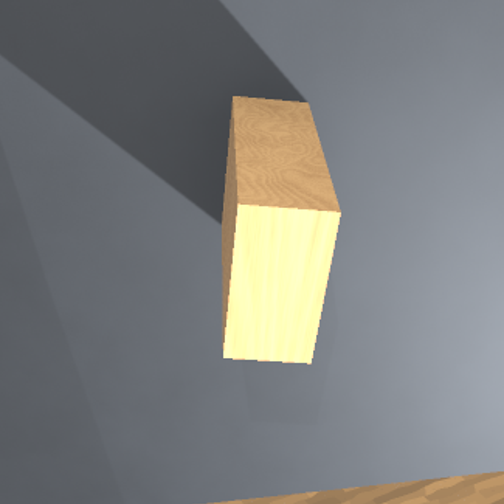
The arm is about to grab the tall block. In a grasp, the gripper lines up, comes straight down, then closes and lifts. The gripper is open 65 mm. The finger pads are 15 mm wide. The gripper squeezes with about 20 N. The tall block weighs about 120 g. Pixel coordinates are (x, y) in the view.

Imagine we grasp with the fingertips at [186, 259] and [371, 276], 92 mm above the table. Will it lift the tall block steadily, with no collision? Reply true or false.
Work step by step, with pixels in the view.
Way in: clear.
The fingers overlap it by 13 mm from their tips.
Width at the pads: 32 mm
Once gripped, the pads press on it head-on.
Weight: about 120 g
Center of mass: [269, 220], 2 mm horizontally from the middle of where it's gripped
The pads can hold that.
Answer: true
